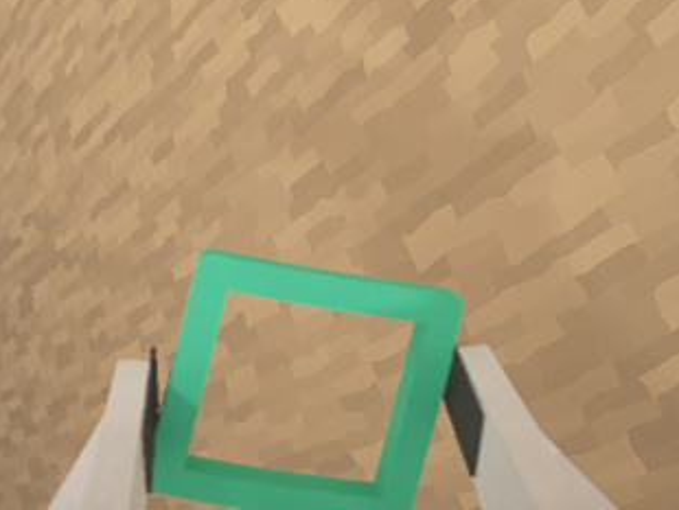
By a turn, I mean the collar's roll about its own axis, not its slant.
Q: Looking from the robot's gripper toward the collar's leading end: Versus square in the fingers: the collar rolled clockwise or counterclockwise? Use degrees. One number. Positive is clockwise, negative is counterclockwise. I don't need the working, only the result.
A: 13
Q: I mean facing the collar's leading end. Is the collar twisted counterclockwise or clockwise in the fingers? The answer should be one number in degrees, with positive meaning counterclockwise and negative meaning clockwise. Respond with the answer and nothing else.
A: 13
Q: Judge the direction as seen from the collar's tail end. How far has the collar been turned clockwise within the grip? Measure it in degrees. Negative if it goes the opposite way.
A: 13
